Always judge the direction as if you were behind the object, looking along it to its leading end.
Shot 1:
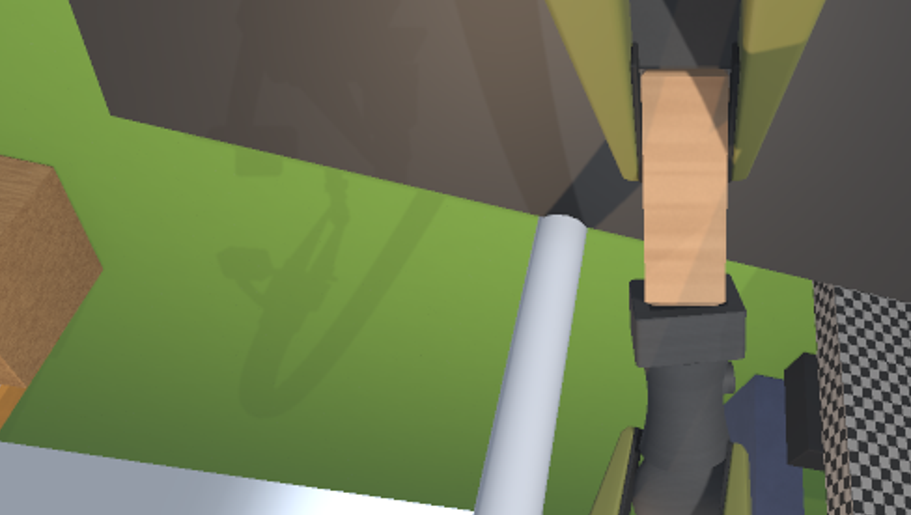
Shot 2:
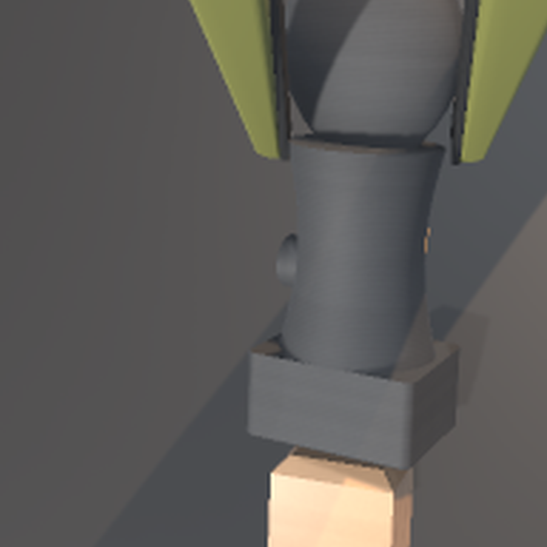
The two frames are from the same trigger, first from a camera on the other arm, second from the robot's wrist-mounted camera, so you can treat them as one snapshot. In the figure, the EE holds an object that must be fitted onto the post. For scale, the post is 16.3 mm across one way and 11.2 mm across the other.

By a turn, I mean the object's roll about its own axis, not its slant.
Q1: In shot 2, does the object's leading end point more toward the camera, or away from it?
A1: Away
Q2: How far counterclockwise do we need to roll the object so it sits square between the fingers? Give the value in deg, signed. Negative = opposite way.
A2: 23.6
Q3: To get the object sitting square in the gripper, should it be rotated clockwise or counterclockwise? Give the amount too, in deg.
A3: 23.6 deg counterclockwise
